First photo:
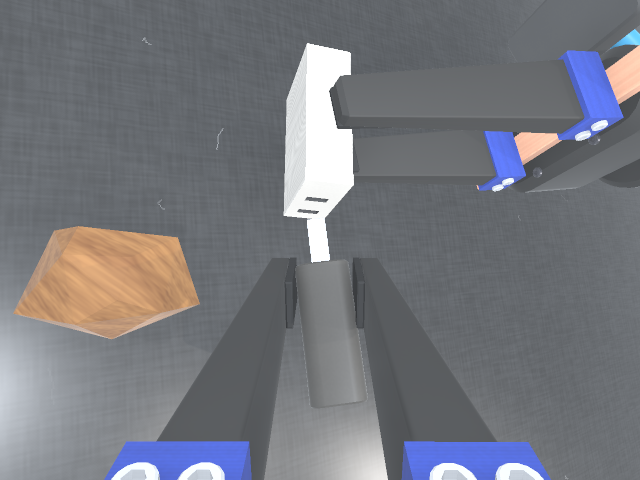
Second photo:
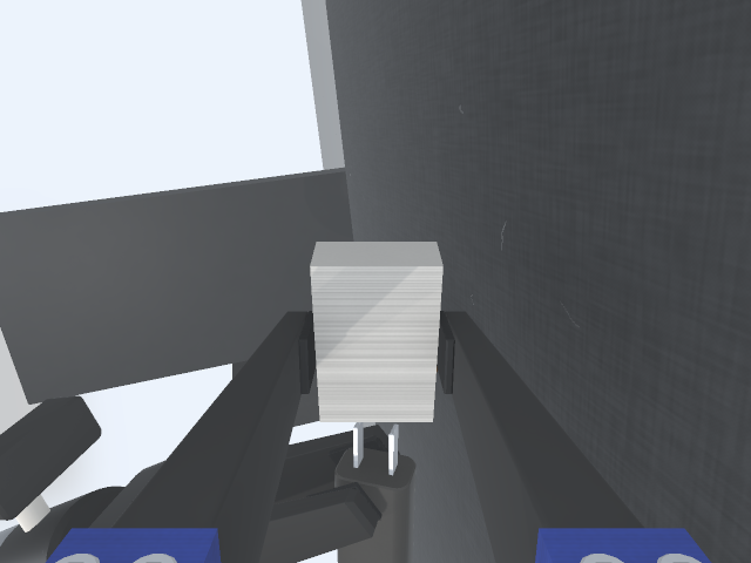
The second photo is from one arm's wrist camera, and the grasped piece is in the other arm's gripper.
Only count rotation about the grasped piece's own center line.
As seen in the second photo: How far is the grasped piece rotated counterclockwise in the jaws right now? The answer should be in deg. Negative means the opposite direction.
0
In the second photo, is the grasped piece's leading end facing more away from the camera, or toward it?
toward
